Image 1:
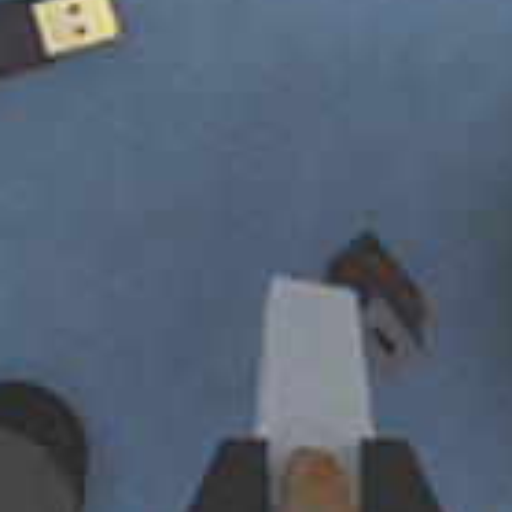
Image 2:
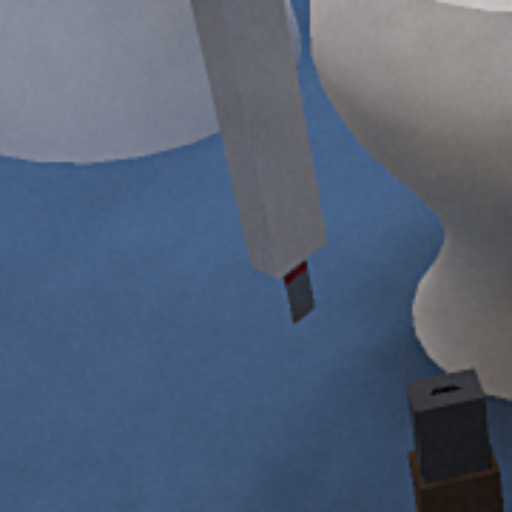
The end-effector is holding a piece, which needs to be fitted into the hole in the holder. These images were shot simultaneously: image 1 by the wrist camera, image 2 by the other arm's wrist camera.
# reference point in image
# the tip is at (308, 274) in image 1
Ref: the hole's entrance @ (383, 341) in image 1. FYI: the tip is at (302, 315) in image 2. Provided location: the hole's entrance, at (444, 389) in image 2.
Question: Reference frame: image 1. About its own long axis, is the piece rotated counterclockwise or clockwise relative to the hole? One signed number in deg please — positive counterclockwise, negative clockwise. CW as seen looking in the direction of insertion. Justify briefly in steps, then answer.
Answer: Across its tip, its midline runs from (294, 272) to (323, 277)
Matched to the hole, that would run from (299, 263) to (318, 285)
So it's rolled about 40° counterclockwise
So: +40

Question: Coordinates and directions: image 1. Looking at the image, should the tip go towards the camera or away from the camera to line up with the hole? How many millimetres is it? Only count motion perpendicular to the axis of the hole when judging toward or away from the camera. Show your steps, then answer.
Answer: Image 1: tip at (308, 274), hole at (383, 341)
Image 2: tip at (302, 315), hole at (444, 389)
Let g be the gap along the axis, d the offset away from image 1's camera, and s the offset to the right in image 1
s ≈ -9.3 mm
In image 1 it looks -9.9 mm out along the axis: 0.36 g + 0.93 d + 0.06 s = -9.9
In image 2 it looks 13.4 mm out along the axis: 0.75 g - 0.28 d + 0.6 s = 13.4
Solving: g = 18.8 mm, d = -17.3 mm
So: away, 17.3 mm

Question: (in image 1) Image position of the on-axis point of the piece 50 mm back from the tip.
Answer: (312, 443)

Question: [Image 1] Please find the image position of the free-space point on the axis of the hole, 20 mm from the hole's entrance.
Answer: (393, 396)

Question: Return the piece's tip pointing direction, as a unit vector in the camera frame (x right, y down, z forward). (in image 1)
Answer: [0.03, -0.20, 0.98]

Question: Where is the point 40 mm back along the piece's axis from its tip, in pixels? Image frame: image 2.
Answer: (253, 75)

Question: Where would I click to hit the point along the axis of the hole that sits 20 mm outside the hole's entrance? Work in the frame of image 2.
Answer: (432, 290)

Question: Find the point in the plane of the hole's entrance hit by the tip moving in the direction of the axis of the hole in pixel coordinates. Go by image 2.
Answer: (321, 408)

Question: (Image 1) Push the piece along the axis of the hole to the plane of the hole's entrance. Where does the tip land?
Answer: (308, 233)
